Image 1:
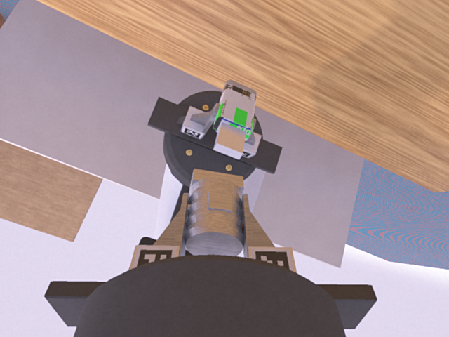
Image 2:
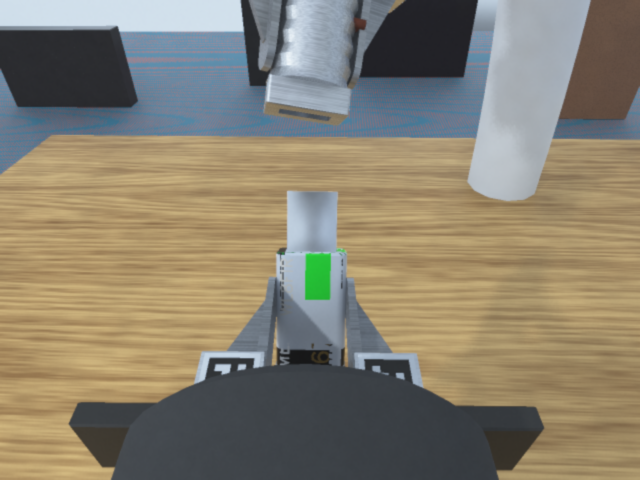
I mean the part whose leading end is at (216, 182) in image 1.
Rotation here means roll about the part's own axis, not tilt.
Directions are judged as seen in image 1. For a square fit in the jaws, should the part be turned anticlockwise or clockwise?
Anticlockwise

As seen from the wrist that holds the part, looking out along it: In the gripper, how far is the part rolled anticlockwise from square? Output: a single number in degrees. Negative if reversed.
-10.9

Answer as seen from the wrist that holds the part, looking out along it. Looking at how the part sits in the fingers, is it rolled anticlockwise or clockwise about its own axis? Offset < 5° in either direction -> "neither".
Clockwise
